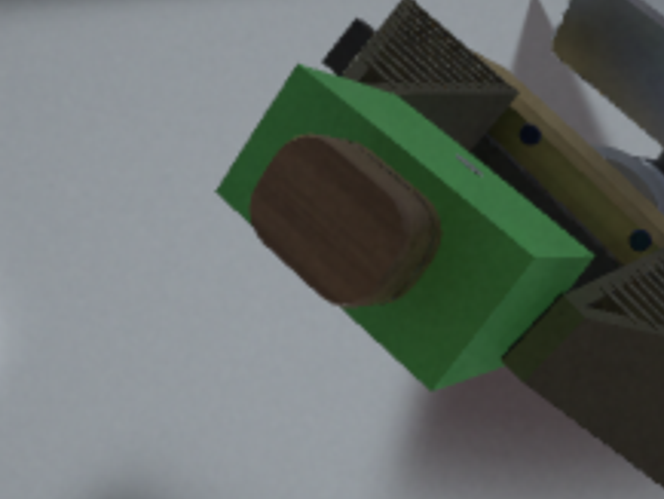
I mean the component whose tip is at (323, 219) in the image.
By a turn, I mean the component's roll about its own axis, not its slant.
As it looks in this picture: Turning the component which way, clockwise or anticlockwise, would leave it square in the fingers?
clockwise
